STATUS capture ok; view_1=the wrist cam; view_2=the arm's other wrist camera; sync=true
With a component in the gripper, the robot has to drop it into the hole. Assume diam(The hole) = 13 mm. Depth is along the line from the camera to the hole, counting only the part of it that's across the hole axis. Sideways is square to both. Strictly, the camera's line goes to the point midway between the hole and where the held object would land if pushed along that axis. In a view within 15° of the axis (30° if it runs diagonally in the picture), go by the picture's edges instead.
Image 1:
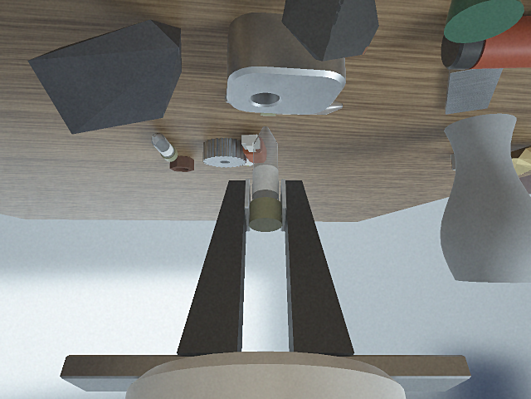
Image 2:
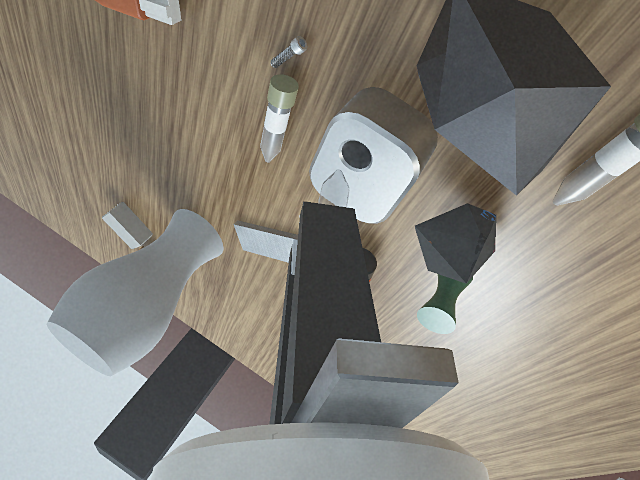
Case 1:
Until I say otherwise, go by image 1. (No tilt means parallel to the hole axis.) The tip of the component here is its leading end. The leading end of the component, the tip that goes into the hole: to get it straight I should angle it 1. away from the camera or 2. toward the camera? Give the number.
2

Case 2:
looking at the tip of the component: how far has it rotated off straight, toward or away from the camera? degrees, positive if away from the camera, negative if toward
+19.8°

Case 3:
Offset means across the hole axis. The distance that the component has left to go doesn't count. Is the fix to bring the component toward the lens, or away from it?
Toward the lens, 1.2 mm.

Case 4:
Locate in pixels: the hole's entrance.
x=265, y=100

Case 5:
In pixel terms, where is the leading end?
x=265, y=128

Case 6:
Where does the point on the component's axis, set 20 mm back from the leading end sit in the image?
x=265, y=165

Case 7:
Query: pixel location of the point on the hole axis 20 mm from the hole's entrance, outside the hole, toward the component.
x=265, y=143

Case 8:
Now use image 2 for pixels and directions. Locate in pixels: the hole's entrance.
x=355, y=156

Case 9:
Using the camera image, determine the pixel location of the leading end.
x=338, y=171

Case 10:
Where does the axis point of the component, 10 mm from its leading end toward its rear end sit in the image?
x=335, y=189

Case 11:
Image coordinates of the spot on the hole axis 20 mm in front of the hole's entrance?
x=332, y=184

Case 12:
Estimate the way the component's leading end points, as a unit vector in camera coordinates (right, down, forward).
[0.15, -0.76, 0.63]

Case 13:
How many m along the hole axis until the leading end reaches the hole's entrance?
0.0124 m

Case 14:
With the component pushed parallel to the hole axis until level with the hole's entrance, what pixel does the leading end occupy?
x=352, y=155

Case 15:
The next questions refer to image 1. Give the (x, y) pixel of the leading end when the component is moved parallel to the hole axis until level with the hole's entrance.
x=265, y=101

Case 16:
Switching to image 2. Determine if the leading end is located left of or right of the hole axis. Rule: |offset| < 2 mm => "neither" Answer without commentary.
neither
